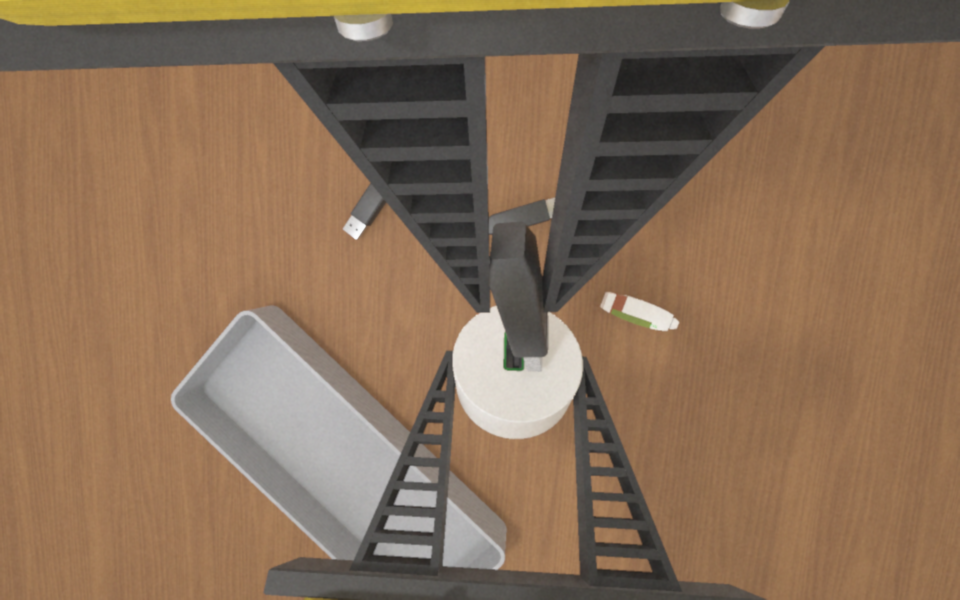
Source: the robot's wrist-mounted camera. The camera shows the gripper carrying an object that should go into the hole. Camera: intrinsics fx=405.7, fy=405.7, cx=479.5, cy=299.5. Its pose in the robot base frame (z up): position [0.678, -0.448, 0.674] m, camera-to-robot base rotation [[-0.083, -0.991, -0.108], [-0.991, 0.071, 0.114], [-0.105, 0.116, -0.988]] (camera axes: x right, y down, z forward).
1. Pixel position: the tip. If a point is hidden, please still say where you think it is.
(535, 353)
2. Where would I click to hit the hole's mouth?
(513, 350)
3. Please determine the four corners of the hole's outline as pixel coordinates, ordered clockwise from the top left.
(506, 332), (521, 333), (521, 368), (505, 368)
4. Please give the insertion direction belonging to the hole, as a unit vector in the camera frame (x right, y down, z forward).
[0.01, 0.55, 0.84]
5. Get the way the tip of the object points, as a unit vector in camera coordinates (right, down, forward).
[0.22, 0.54, 0.81]
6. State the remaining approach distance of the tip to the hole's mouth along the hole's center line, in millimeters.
1.7 mm
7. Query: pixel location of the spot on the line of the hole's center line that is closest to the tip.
(514, 347)
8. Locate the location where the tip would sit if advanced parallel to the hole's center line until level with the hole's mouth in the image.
(534, 356)
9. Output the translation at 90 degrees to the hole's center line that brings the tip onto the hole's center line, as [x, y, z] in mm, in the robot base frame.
[2.1, 6.4, -0.7]
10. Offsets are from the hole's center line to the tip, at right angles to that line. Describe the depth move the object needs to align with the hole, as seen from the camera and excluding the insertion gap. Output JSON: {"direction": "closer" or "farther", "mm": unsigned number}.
{"direction": "farther", "mm": 0.7}
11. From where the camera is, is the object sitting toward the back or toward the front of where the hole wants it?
front
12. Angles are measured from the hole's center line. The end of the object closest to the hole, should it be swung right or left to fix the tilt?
It should be swung left.
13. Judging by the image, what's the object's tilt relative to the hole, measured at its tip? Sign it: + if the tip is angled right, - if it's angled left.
12°
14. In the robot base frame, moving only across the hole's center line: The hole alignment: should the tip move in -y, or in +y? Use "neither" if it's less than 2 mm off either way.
+y
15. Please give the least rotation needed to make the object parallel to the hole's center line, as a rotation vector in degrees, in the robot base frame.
[9, -1, -7]
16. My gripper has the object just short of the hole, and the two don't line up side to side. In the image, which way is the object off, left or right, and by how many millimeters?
Right, 6.8 mm
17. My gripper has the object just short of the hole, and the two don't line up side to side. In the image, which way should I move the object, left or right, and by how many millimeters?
Left, 6.8 mm
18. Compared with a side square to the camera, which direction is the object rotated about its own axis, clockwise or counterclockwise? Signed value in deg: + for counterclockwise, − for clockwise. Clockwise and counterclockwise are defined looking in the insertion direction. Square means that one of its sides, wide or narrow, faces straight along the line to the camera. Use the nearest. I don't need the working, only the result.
-14
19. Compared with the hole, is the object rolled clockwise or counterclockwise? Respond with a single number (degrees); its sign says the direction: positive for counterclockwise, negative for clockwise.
-3
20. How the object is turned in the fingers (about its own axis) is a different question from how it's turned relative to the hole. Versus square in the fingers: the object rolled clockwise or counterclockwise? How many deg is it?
6 degrees clockwise
